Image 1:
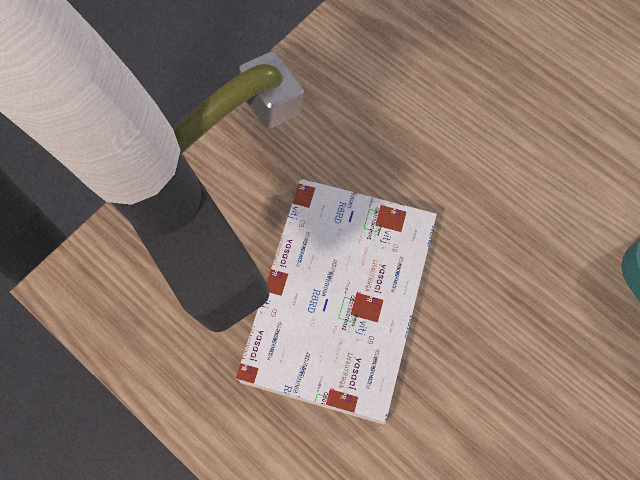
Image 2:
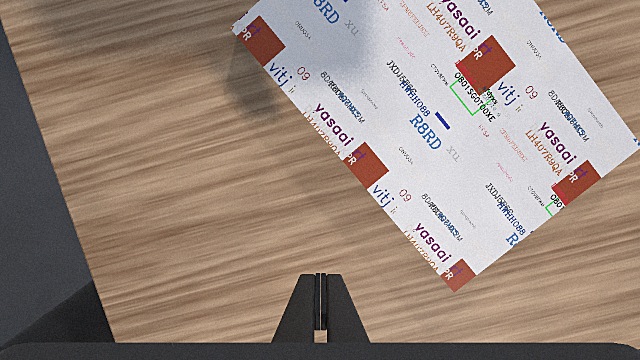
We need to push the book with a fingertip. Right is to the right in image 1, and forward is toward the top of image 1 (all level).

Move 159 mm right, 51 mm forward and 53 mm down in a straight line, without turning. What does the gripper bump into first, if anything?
Nothing
